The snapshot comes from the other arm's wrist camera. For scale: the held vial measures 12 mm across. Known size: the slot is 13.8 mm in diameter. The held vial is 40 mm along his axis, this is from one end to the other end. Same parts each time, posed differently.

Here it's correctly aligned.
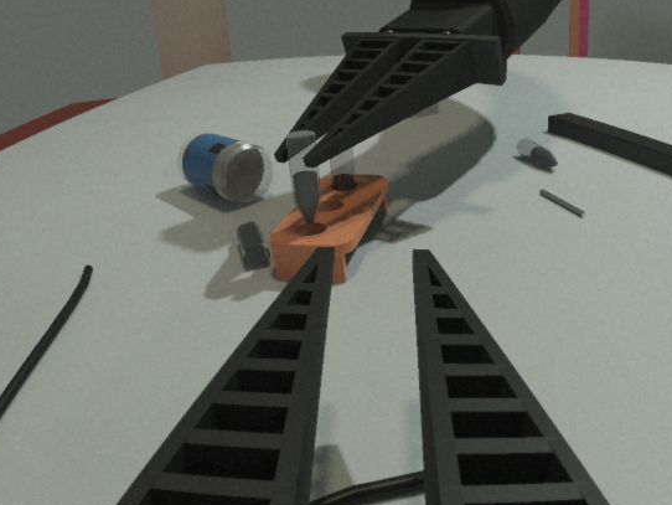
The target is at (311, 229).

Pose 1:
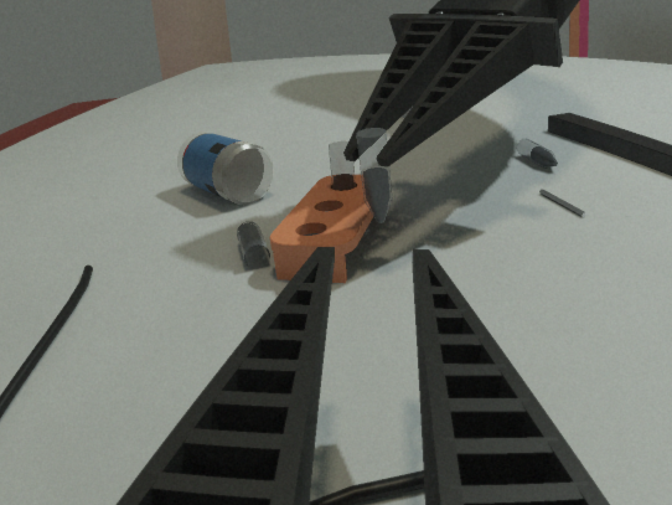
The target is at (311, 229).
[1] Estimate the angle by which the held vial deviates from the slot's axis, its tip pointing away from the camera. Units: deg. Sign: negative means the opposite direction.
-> 3
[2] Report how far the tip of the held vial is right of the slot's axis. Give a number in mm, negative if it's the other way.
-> 29.9

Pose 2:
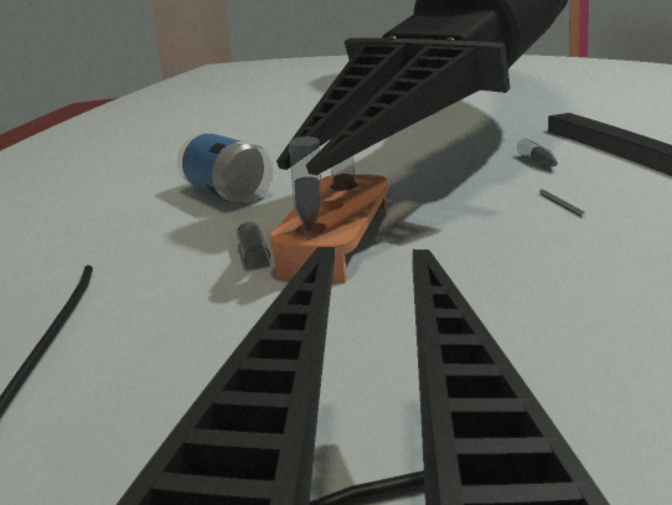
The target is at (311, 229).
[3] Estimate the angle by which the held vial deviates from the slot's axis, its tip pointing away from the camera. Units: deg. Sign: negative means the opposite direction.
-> 3
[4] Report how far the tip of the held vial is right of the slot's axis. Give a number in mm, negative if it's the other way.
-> -0.7

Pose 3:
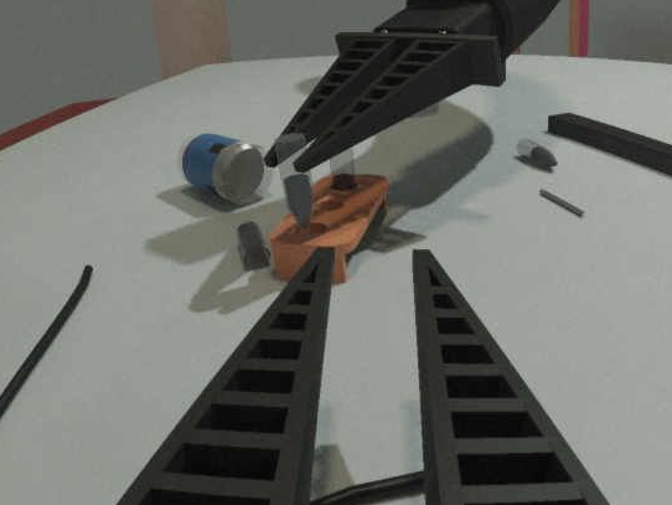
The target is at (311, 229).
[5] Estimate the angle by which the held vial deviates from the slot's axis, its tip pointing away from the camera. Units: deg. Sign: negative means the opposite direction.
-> 1
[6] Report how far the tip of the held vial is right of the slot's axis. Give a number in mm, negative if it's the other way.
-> -2.4

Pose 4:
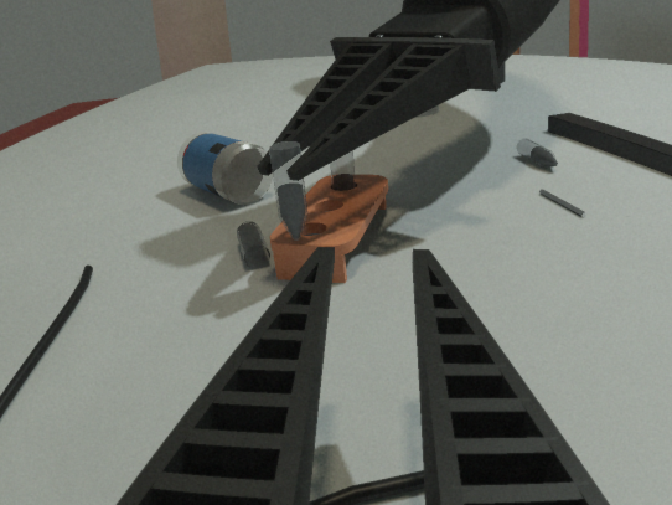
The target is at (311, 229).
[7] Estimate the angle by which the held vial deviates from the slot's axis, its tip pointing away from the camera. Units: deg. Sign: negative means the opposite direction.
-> 0
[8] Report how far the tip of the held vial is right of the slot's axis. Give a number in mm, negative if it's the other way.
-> -6.5
